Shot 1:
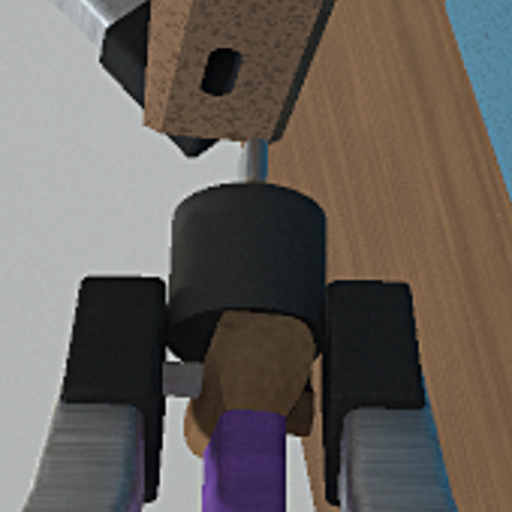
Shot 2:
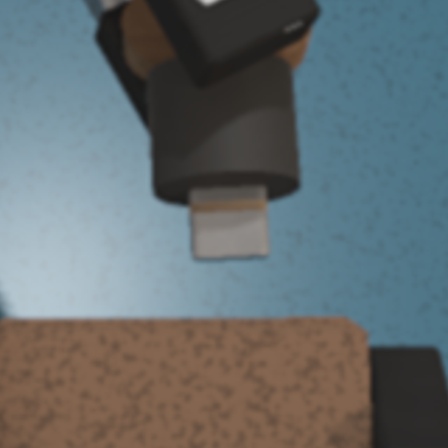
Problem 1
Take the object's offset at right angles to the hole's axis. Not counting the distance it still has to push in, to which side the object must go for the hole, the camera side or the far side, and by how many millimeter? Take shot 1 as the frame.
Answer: To the camera side, 4 mm.
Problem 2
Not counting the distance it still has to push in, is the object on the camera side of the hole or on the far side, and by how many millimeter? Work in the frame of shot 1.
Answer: On the far side, 4 mm.
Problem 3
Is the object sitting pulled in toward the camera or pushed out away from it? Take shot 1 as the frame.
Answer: Pushed out away from the camera, 4 mm.
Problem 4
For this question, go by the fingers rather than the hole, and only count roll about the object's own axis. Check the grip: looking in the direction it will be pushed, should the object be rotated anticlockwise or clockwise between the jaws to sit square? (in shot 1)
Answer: It should be rotated anticlockwise between the jaws.
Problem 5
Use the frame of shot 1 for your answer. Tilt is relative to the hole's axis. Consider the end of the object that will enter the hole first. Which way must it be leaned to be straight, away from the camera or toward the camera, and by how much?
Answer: Toward the camera, 3°
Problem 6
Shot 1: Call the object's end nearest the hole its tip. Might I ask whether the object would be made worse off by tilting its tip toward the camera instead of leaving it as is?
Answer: No
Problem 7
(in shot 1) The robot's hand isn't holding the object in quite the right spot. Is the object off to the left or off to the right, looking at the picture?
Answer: It's off to the right.
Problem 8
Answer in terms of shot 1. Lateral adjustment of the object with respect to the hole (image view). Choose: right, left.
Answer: Left
